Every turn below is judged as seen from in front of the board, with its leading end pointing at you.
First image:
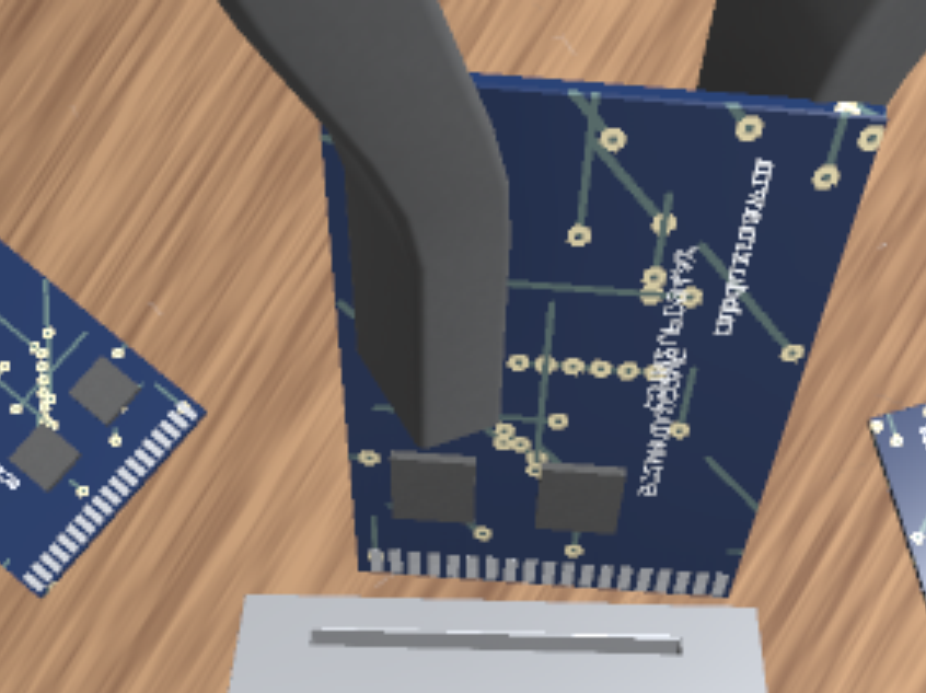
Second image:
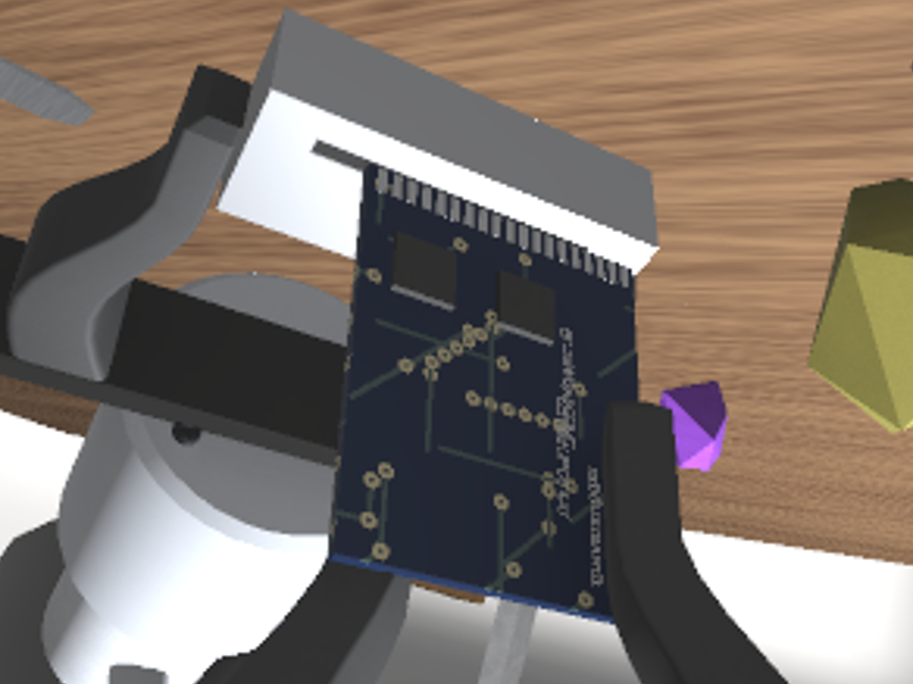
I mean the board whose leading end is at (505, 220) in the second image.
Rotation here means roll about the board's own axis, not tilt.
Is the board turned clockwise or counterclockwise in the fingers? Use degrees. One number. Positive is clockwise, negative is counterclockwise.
-30

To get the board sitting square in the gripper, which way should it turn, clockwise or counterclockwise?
clockwise

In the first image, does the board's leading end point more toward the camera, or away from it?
away
